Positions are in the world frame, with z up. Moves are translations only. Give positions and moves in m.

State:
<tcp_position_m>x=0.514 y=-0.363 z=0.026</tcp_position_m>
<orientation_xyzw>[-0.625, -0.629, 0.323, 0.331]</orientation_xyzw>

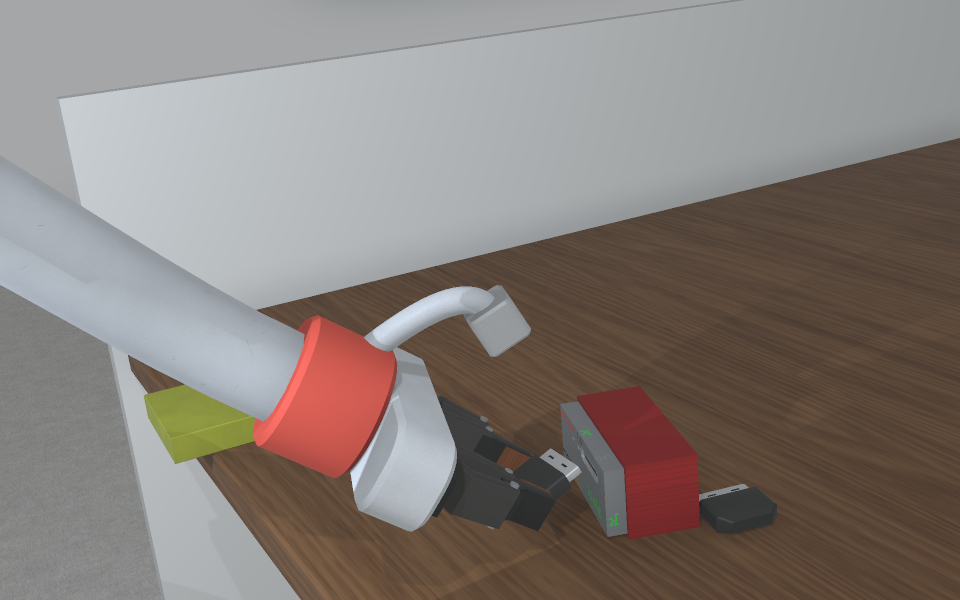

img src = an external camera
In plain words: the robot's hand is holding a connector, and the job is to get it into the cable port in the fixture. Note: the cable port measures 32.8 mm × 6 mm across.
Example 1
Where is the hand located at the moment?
x=0.514 y=-0.363 z=0.026
